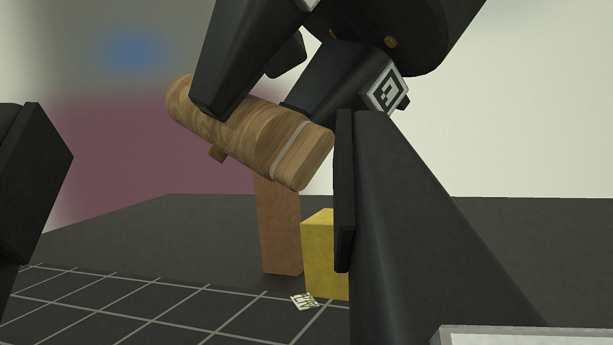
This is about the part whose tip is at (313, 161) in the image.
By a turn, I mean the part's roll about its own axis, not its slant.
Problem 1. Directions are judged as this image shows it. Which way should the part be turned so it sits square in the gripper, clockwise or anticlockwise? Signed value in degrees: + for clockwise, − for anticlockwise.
4
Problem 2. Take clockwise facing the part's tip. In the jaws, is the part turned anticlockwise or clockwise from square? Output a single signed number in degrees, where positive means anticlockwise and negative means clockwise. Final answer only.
4
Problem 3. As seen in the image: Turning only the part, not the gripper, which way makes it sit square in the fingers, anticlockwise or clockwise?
Clockwise
